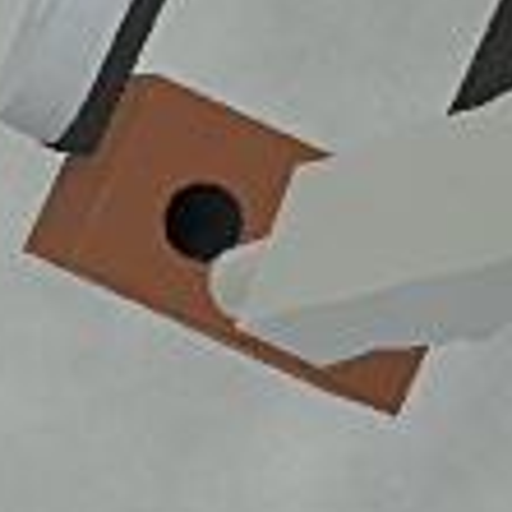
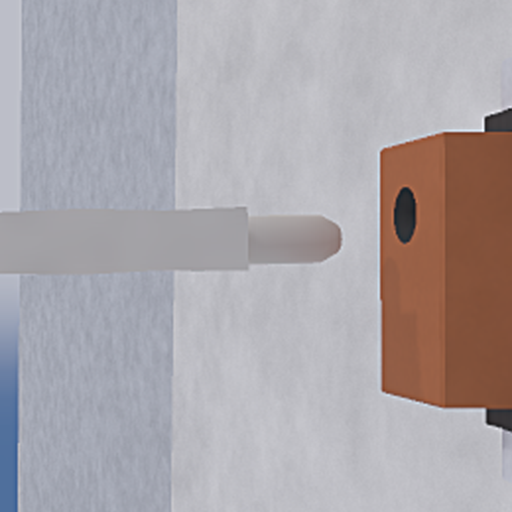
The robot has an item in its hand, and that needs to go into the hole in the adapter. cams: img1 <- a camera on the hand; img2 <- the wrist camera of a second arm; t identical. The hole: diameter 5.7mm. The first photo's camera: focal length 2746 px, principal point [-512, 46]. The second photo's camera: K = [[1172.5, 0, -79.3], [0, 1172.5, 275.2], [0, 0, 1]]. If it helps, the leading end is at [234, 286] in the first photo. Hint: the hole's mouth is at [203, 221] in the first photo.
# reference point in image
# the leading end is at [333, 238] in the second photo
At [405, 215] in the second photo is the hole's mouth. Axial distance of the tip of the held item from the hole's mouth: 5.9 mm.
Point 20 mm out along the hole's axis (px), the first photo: [289, 238]
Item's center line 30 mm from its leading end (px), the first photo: [432, 231]
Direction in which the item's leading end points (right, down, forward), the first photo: [-0.12, 0.19, 0.97]
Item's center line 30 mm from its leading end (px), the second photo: [54, 243]
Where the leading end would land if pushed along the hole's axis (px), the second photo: [391, 238]
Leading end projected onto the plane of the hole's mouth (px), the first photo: [210, 280]
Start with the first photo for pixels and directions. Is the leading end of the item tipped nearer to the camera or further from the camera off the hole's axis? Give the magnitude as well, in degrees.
Nearer, 4 deg
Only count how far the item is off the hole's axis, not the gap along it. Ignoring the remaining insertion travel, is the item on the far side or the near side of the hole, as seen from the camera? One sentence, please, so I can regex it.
It is on the far side.
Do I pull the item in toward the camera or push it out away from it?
Pull it in toward the camera, 1.4 mm.
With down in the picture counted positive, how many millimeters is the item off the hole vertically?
3.9 mm
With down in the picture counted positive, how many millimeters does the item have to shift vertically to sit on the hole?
-3.9 mm
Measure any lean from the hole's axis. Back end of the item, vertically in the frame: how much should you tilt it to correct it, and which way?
11°, down
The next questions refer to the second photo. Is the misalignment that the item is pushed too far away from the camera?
Yes
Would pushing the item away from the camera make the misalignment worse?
Yes
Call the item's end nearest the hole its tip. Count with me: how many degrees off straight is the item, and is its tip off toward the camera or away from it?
12 degrees, away from the camera.
